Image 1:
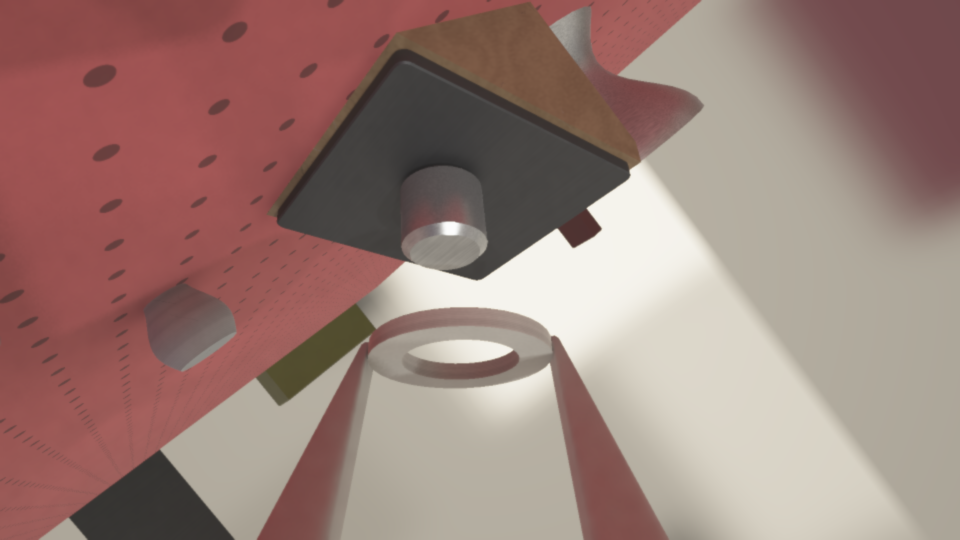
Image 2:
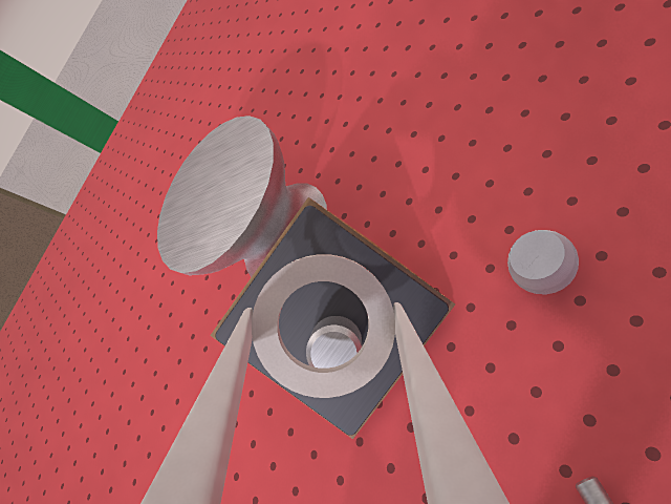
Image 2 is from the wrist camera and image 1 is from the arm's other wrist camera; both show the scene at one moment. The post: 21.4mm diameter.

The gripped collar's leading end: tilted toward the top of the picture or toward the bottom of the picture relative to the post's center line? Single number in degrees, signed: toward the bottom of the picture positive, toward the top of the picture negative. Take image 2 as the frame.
0
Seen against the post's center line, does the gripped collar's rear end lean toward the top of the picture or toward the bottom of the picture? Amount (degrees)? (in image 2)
0°
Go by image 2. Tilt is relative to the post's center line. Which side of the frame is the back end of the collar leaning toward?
Right
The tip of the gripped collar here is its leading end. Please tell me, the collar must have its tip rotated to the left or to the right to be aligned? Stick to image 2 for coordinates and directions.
To the right.
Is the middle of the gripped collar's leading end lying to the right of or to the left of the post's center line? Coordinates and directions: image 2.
left
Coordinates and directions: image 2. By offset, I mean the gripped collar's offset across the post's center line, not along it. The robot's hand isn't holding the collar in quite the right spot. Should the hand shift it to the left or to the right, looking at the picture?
It should shift it to the right.
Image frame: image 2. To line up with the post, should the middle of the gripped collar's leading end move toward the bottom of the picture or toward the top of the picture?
down
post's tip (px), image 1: [445, 253]
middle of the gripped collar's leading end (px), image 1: [460, 344]
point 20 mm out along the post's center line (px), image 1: [450, 327]
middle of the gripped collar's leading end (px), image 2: [323, 324]
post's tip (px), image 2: [333, 354]
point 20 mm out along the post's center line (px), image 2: [330, 372]
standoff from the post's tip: 18.1 mm
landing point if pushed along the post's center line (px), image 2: [327, 313]
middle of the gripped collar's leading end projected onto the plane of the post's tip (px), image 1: [455, 281]
